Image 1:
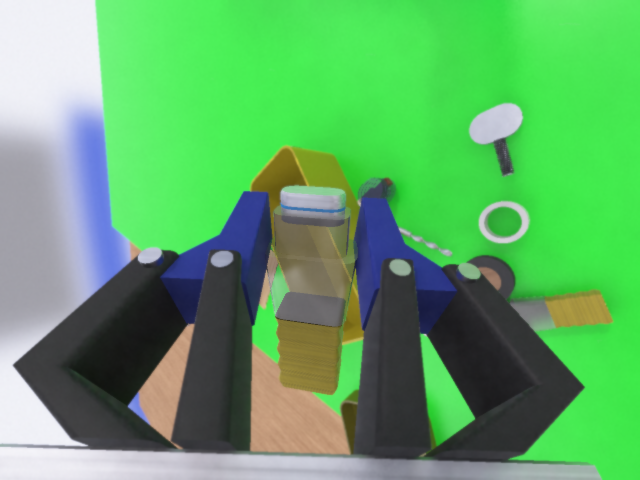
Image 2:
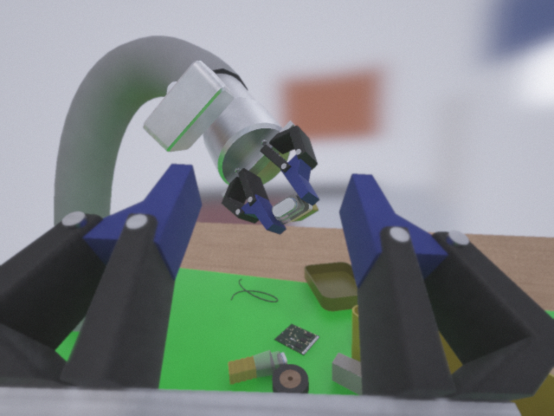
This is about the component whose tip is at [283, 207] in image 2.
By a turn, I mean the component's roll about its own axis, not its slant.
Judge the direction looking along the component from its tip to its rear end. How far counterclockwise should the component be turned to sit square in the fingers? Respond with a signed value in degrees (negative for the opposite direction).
10
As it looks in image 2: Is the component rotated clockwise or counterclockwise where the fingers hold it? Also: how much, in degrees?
clockwise, 10 deg
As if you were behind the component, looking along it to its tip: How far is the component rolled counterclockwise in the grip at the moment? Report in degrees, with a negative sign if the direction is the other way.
10
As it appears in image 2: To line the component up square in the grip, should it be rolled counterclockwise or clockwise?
counterclockwise
